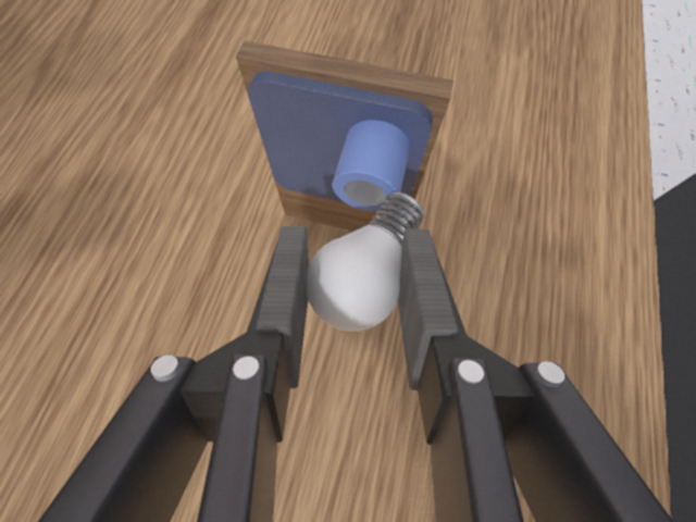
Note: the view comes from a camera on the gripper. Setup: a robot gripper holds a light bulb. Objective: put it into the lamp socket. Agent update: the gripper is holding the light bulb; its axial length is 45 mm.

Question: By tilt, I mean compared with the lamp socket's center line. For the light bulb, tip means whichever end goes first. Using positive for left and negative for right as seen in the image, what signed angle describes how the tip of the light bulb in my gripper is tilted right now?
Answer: -21°

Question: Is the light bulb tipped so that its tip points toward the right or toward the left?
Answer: Its tip points toward the right.

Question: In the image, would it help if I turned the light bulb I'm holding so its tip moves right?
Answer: No

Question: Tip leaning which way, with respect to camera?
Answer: Toward the camera.

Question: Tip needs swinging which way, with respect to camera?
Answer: Away from the camera.

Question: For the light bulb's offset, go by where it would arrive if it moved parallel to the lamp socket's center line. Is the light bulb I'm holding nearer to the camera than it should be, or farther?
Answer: It's nearer than it should be.

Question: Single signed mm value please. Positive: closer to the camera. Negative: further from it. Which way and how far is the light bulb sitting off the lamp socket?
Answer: 2.7

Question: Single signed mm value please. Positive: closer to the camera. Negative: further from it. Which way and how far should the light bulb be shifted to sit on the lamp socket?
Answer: -2.7

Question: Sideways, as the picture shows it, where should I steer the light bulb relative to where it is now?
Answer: Further left

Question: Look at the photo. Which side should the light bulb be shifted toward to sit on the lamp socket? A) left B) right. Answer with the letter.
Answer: A

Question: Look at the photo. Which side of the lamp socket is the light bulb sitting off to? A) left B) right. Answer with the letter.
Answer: B
